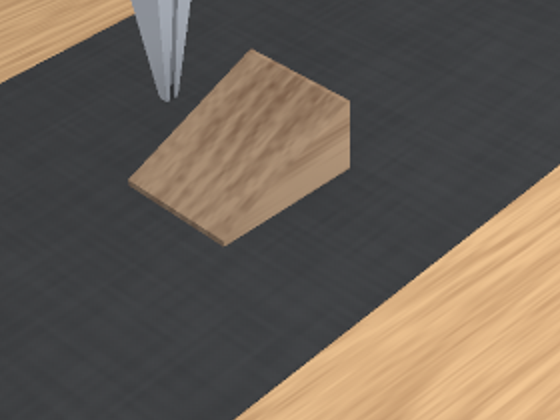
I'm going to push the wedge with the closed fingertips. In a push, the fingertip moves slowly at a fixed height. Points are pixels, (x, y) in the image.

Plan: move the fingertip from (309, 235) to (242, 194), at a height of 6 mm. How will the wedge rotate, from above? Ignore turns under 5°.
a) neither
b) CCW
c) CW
c
